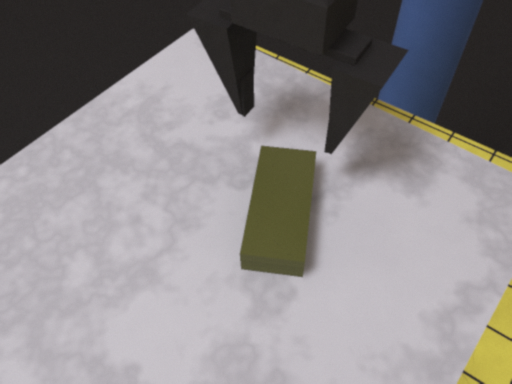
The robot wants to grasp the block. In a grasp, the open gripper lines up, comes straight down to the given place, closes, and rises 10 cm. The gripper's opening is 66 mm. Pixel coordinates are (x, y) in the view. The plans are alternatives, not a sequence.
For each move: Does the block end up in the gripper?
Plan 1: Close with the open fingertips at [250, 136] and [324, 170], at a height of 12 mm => No
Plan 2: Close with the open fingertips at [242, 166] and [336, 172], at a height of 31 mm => No
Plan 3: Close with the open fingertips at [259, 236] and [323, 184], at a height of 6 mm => No
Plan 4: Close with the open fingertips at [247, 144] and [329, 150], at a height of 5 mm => No
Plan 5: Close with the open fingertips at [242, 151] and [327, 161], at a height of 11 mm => Yes
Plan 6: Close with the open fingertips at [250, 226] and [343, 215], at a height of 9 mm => No
